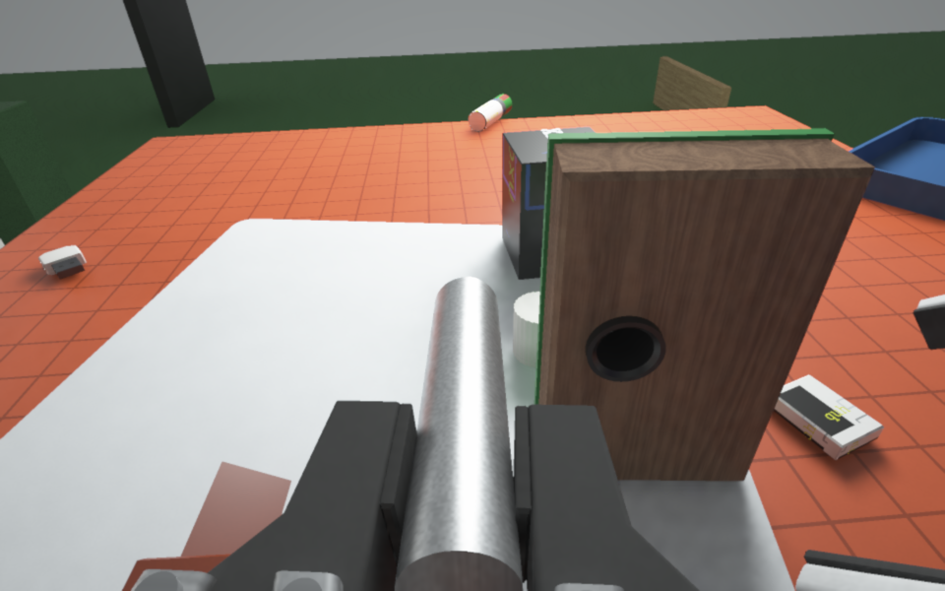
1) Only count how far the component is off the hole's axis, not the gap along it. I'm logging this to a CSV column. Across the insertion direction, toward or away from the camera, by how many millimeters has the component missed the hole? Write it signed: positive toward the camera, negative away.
26
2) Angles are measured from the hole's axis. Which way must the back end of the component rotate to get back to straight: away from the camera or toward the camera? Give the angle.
Away from the camera, 7°
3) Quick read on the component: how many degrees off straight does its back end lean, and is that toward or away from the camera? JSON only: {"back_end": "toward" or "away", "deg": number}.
{"back_end": "toward", "deg": 7}
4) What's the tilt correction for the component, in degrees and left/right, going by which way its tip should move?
3° right
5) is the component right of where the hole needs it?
no
